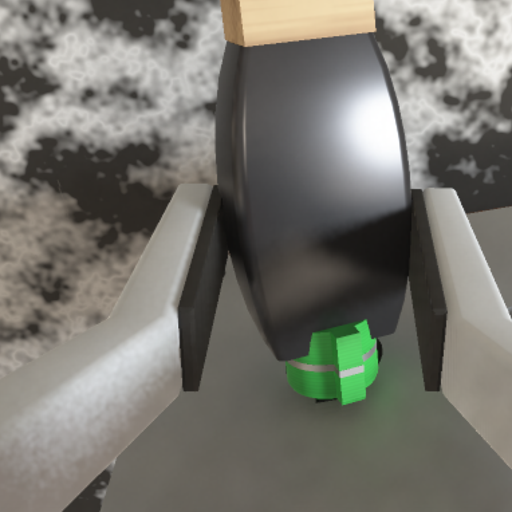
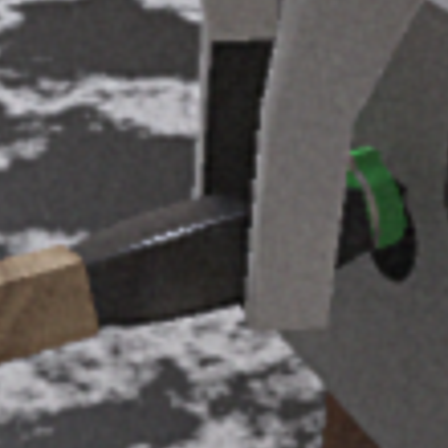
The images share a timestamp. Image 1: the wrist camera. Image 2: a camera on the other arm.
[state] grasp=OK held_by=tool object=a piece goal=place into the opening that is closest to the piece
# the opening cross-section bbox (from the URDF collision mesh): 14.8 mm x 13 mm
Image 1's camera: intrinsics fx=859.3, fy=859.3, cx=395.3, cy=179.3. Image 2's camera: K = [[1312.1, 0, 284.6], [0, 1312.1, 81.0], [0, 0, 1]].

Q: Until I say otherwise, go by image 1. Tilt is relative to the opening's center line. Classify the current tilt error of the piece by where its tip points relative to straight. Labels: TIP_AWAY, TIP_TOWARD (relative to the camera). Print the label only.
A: TIP_TOWARD
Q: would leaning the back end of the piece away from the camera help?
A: no
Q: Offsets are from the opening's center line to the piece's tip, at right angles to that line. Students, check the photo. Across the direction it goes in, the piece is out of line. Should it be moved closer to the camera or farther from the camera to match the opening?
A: Farther
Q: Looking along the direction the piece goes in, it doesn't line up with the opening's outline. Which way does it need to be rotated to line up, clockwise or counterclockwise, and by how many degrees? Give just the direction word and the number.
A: clockwise 21
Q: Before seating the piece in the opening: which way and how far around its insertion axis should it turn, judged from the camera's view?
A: clockwise 21°
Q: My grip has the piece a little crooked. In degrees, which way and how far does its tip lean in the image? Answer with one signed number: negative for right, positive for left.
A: 7°
